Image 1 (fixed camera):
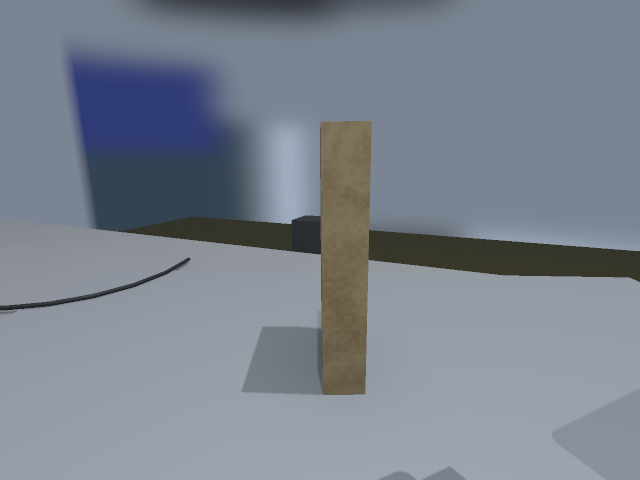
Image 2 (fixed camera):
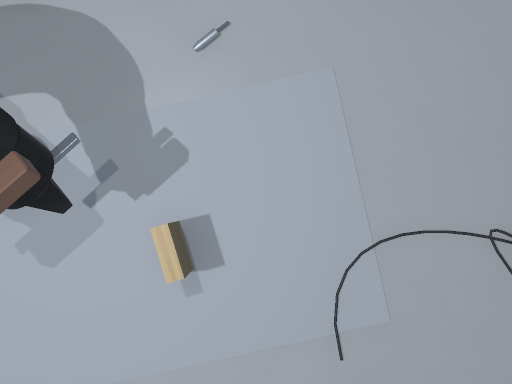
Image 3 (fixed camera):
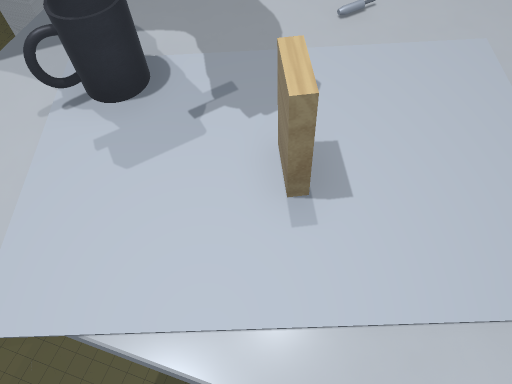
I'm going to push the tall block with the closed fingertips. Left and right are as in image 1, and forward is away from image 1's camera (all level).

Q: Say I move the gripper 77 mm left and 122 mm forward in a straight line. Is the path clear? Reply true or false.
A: true
